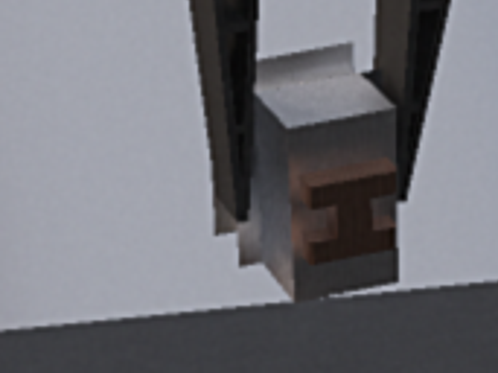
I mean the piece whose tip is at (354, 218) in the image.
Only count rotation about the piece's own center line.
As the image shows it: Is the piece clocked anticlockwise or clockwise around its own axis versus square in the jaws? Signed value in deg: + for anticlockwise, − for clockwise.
4
